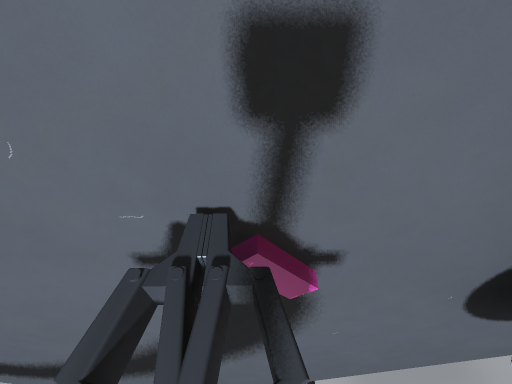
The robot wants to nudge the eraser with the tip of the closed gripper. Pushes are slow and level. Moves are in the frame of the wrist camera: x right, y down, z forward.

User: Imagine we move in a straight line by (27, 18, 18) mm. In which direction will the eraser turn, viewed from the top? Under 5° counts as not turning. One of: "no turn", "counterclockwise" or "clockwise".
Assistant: clockwise

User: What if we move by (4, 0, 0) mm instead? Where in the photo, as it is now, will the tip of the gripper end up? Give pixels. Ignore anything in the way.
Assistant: (221, 225)

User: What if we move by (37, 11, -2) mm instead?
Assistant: (291, 249)

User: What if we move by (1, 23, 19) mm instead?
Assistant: (220, 263)
